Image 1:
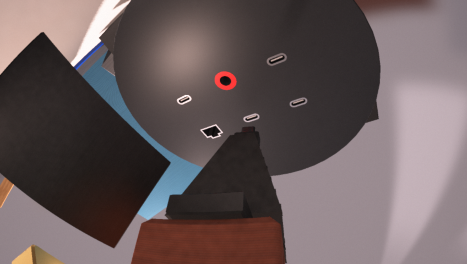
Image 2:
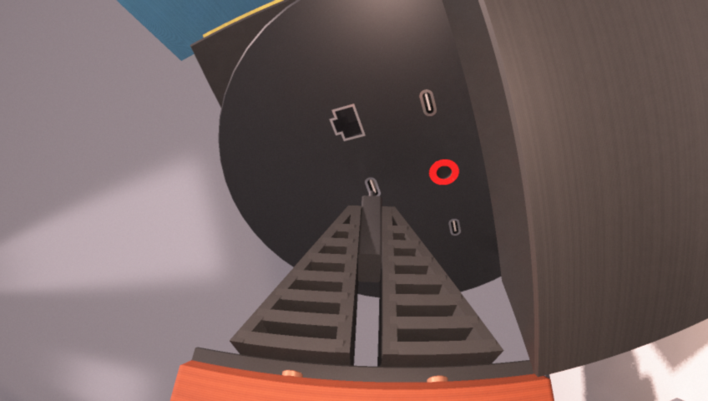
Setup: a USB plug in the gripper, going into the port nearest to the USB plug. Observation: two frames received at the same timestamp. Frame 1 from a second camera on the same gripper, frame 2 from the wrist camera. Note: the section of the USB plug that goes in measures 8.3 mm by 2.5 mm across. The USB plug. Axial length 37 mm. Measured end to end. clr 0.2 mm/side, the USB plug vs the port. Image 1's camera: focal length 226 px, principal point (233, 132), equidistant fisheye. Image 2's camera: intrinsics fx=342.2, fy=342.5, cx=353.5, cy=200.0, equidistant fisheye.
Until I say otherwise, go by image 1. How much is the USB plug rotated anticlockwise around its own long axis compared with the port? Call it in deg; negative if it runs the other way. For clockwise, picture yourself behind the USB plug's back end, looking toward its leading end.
-18

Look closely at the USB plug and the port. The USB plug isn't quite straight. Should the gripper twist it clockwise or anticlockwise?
anticlockwise

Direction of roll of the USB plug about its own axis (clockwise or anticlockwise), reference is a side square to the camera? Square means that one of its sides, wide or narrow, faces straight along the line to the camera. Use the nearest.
anticlockwise
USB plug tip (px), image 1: (248, 127)
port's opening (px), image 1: (251, 117)
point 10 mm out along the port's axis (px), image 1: (249, 129)
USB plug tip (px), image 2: (371, 198)
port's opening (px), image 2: (372, 187)
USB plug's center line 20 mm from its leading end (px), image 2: (370, 232)
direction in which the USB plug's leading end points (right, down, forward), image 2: [0.06, -0.62, 0.78]
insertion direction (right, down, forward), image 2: [0.09, -0.61, 0.79]
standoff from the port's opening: 8.9 mm
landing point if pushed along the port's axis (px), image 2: (372, 185)
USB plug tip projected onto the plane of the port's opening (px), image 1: (249, 118)

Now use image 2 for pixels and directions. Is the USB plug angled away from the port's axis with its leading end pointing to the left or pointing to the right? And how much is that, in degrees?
2 degrees left

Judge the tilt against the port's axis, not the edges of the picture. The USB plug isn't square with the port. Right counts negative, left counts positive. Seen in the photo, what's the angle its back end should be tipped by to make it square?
2°

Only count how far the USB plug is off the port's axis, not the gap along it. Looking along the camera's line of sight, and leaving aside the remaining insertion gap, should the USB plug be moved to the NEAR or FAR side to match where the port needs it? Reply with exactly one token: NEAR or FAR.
FAR

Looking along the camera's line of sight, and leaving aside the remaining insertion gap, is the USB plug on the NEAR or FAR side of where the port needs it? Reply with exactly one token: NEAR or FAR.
NEAR
